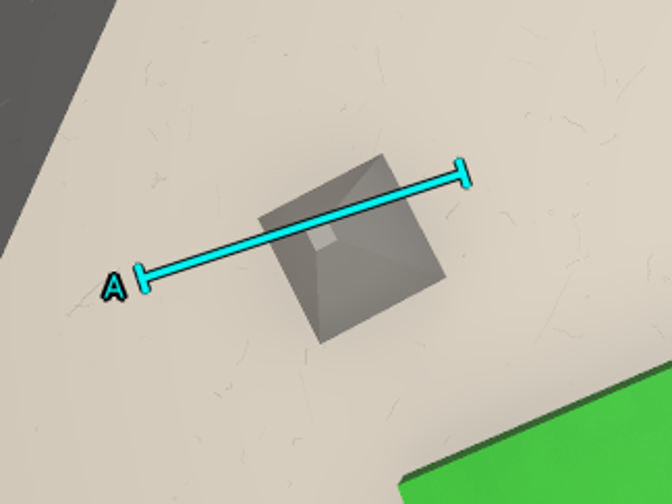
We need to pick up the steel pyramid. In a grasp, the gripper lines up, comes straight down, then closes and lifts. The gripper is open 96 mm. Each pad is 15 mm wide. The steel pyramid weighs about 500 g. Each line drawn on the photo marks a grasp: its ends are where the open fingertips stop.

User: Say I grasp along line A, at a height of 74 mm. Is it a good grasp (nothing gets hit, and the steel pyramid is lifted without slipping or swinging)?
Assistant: No
